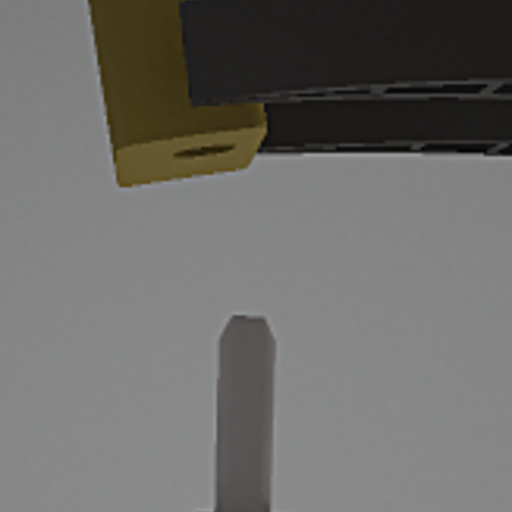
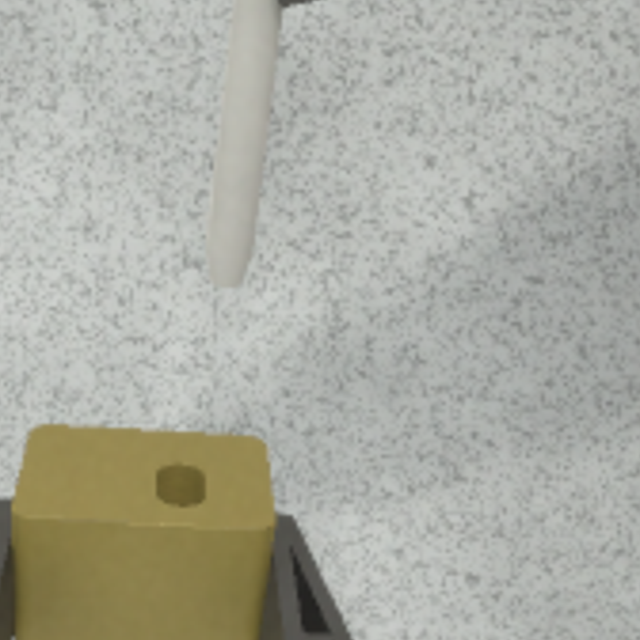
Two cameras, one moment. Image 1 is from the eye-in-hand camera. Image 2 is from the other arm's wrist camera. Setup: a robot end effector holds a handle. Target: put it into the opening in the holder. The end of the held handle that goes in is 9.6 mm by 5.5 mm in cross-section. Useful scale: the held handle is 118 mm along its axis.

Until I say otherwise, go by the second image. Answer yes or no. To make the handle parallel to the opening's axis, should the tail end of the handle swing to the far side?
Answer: no
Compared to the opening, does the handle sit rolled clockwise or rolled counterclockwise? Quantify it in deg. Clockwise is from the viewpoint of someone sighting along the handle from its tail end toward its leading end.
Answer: 0.3 deg counterclockwise
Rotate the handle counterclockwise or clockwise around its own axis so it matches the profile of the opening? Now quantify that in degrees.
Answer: 0.3 deg clockwise
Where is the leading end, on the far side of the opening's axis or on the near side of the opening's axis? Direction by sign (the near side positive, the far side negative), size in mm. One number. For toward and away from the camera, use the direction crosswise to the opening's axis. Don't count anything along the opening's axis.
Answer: +2
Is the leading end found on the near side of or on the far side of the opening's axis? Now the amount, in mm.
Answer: 2 mm to the near side
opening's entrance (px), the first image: (203, 151)
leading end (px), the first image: (248, 317)
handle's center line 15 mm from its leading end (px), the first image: (245, 406)
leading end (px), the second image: (224, 283)
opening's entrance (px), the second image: (181, 485)
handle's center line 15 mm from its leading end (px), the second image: (239, 159)
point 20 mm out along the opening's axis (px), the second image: (191, 348)
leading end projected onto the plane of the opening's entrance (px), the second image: (206, 495)
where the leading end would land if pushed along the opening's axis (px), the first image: (219, 145)
